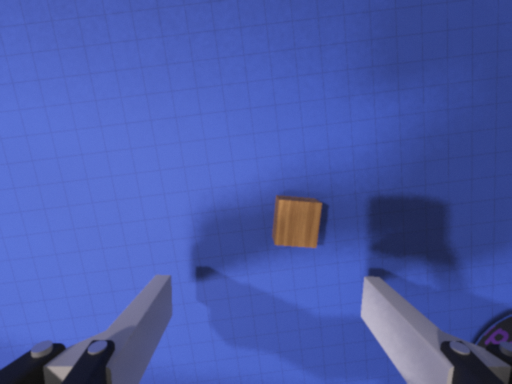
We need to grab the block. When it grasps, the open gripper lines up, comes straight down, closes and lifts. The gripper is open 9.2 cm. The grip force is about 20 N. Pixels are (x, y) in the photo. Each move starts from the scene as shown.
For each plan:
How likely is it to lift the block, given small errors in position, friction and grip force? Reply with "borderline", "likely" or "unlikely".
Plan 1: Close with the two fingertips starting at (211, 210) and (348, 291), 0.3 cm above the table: unlikely
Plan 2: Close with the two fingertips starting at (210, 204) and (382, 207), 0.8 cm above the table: likely
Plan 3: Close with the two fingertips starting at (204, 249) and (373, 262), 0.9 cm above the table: borderline
